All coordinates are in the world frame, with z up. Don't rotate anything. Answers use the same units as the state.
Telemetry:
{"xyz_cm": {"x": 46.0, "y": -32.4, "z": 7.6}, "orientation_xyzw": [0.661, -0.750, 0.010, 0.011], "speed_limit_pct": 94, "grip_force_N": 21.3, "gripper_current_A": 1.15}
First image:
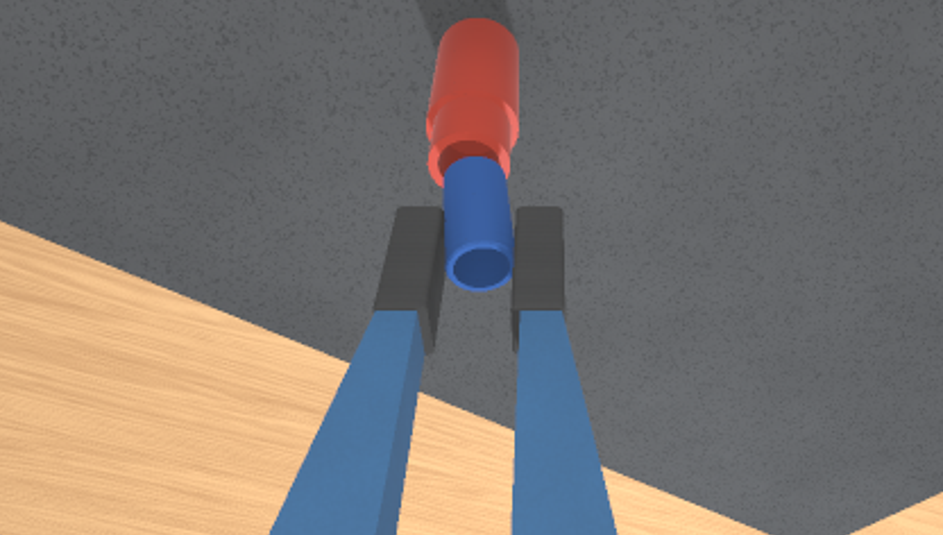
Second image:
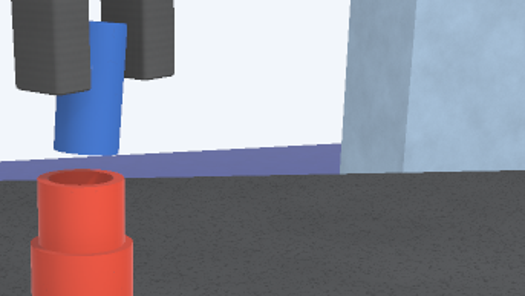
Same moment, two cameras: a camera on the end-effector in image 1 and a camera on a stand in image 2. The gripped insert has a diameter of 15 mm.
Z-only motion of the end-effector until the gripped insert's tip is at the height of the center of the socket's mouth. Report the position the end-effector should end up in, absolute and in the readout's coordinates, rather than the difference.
{"x": 46.0, "y": -32.4, "z": 7.0}

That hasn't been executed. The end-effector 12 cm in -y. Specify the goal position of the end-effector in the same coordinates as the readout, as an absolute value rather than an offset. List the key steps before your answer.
Now at {"x": 46.0, "y": -32.4, "z": 7.6}
Move by {"x": 0.0, "y": -12.0, "z": 0.0}
x: 46.0 + 0.0 = 46.0
y: -32.4 - 12.0 = -44.4
z: 7.6 + 0.0 = 7.6
Answer: {"x": 46.0, "y": -44.4, "z": 7.6}

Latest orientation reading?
[0.661, -0.750, 0.010, 0.011]
